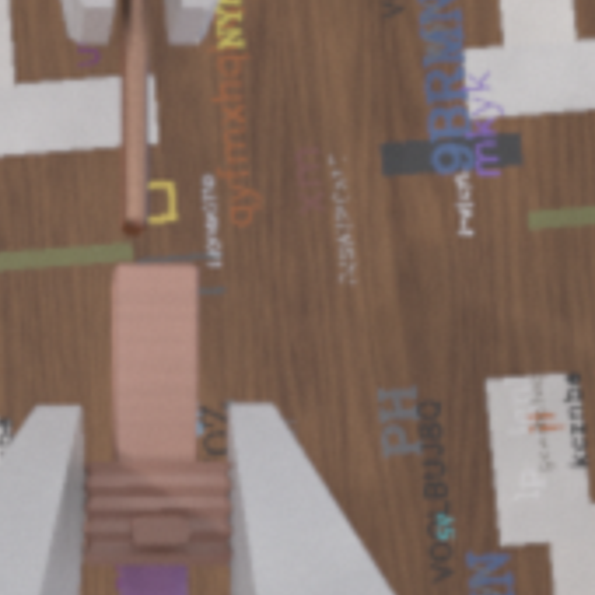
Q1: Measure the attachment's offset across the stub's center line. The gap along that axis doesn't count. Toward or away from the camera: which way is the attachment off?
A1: Toward the camera
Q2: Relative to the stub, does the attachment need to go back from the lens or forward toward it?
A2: Back from the lens, 8.6 mm.
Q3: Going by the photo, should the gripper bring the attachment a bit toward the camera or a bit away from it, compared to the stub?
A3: A bit away from the camera, 8.6 mm.
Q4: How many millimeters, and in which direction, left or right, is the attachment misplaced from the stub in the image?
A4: 1.8 mm, right
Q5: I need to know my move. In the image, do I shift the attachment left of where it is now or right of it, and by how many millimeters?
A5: Left of it, 1.8 mm
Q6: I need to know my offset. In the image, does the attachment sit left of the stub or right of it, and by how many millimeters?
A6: Right of it, 1.8 mm
